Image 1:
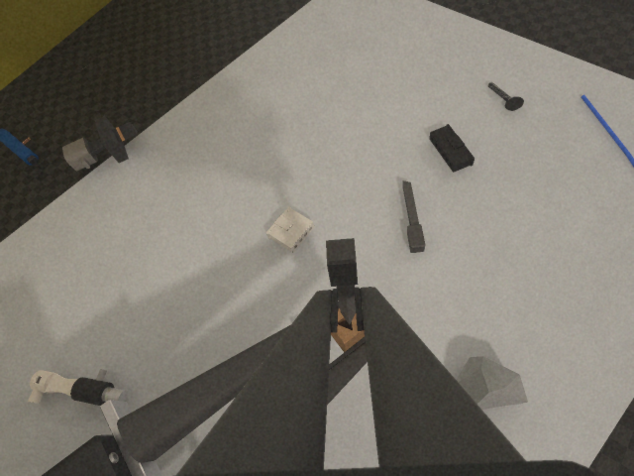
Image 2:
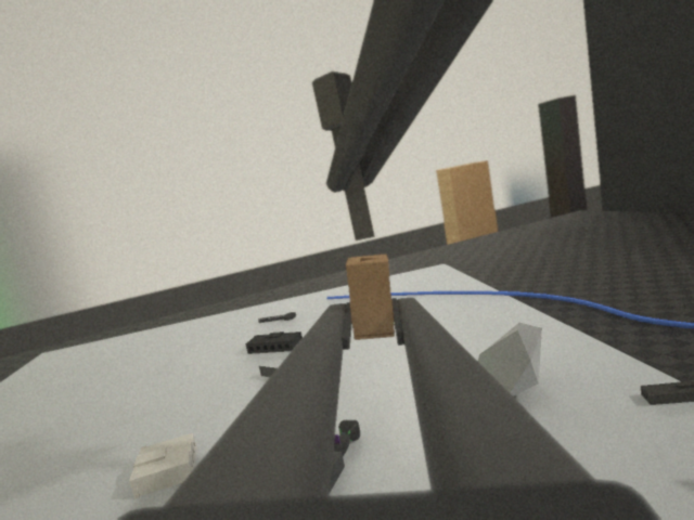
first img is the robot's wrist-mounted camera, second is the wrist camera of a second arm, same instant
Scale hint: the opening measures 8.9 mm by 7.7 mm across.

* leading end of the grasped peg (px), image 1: (348, 316)
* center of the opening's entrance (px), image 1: (346, 322)
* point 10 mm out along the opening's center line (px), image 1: (345, 316)
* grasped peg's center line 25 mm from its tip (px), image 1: (345, 292)
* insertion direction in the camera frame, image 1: [0.08, 0.43, 0.90]
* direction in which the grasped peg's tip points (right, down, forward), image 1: [0.11, 0.53, 0.84]
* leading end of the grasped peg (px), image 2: (365, 238)
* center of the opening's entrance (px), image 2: (367, 258)
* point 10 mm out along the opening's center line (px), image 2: (364, 232)
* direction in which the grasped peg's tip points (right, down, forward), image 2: [0.22, 0.97, 0.12]
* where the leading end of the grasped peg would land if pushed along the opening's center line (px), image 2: (367, 258)
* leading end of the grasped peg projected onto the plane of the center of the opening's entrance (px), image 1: (349, 320)
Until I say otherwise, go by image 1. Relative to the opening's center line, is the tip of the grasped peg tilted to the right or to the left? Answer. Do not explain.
right
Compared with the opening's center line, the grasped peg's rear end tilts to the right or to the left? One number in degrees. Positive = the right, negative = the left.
-1.5
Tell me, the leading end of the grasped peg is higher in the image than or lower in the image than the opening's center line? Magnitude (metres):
0.001 m higher
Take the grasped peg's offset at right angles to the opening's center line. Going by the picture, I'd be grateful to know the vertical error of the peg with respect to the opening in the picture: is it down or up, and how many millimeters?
Up, 1 mm
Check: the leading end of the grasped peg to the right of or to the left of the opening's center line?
right
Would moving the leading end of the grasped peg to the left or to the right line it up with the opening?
left
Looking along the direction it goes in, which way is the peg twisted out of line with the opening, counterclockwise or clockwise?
It's twisted 33.9° clockwise out of line.
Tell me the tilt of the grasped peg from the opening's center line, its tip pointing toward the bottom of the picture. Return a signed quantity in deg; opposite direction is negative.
+7.2
